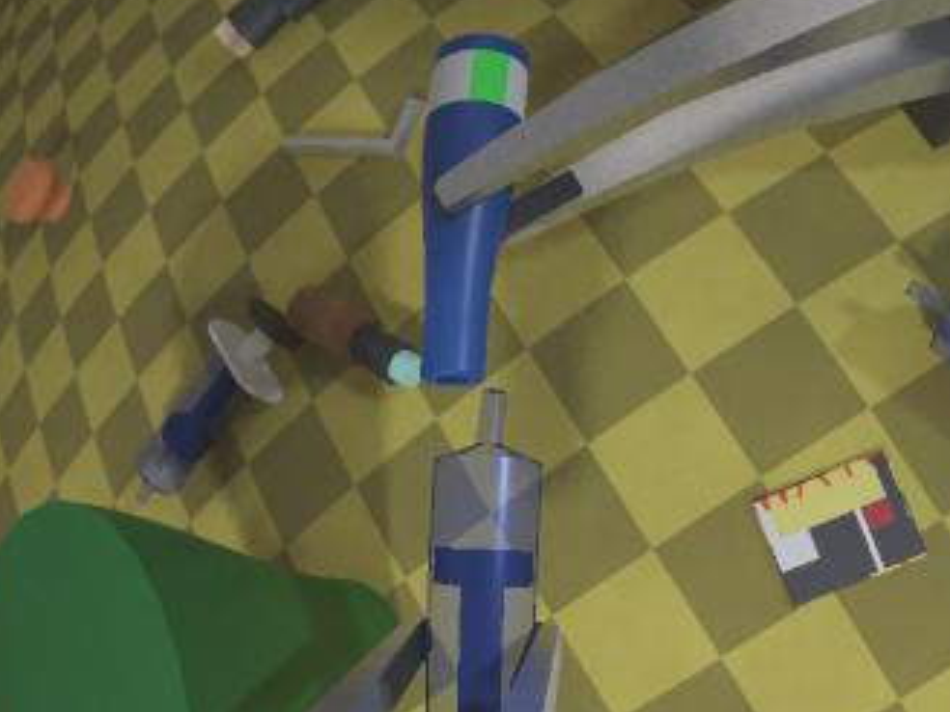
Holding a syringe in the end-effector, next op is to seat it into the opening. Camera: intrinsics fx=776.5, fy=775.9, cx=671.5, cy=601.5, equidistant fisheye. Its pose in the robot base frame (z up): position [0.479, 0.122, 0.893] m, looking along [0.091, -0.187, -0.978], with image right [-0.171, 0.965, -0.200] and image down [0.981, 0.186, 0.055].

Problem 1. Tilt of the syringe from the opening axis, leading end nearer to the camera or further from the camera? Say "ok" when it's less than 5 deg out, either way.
ok

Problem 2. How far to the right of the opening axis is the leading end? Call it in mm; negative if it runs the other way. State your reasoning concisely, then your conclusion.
Leading end at (493, 390), opening at (452, 380)
Gap along the axis ≈ 0.2 mm
Pushed straight in, it lands at (493, 389)
Its miss has a component of 41.9 px to the right
Scale that way ≈ 5.94 px/mm
Offset = 41.9 / 5.94 = 7.1 mm
Answer: 7.1

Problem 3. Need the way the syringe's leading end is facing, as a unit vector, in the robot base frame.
[-0.99, -0.13, -0.01]

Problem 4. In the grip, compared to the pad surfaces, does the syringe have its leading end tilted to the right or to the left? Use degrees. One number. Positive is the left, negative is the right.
-2

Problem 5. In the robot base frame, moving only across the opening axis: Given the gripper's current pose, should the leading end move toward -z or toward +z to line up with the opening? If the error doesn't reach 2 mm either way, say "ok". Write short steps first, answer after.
Move to the right ≈ -7.1 mm, along [-0.14, 0.88, -0.45]
Move further from the camera ≈ -6.5 mm, along [0.08, -0.44, -0.89]
z: -7.1 × -0.45 + -6.5 × -0.89 = 9.0 mm
Answer: +z

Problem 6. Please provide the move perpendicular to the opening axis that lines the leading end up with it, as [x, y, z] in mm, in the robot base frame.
[0.5, -3.4, 8.9]

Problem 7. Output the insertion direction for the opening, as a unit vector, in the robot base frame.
[-0.99, -0.16, 0.00]

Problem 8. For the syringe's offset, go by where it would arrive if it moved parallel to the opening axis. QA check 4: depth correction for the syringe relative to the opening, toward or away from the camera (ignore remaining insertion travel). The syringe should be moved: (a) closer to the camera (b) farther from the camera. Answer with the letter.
a

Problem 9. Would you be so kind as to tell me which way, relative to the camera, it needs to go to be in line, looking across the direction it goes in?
Toward the camera

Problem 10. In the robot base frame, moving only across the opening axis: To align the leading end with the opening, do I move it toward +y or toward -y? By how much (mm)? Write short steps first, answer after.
Move to the right ≈ -7.1 mm, along [-0.14, 0.88, -0.45]
Move further from the camera ≈ -6.5 mm, along [0.08, -0.44, -0.89]
y: -7.1 × 0.88 + -6.5 × -0.44 = -3.4 mm
Answer: -y, 3.4 mm
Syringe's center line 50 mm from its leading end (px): (479, 682)
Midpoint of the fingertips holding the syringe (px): (483, 634)
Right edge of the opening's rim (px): (469, 380)
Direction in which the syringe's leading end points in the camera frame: [0.05, -1.00, -0.06]
